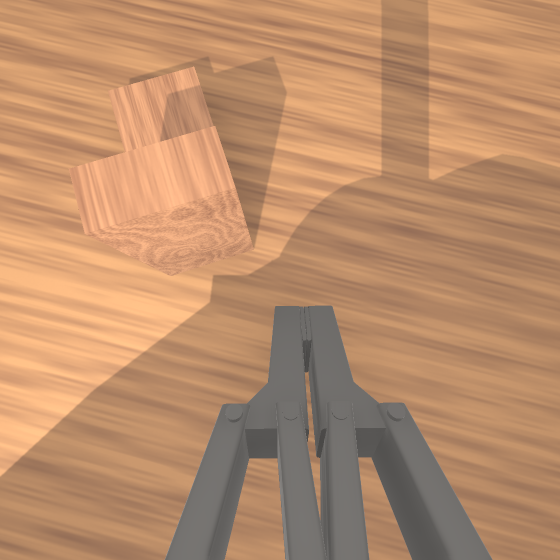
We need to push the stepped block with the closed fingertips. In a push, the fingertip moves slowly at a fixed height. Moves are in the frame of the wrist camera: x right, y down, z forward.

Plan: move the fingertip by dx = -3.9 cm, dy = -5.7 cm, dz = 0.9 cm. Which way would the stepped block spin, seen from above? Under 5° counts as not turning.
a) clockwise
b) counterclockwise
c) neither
b

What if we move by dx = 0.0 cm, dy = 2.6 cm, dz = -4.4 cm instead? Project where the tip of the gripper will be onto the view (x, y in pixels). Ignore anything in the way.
(314, 449)

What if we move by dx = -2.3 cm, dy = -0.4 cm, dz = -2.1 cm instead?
(237, 319)
